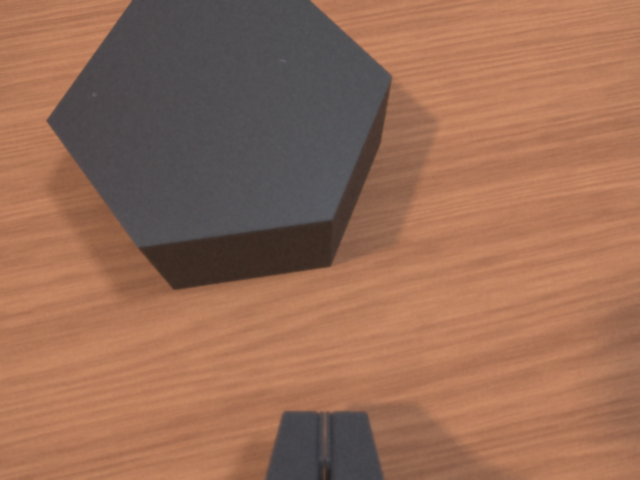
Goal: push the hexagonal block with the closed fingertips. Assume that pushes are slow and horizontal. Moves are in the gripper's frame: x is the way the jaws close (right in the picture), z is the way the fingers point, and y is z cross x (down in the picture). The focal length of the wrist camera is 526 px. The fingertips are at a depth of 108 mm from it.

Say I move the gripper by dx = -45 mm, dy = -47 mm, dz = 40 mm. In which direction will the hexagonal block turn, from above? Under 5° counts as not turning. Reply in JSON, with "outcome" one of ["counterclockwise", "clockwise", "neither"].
{"outcome": "clockwise"}
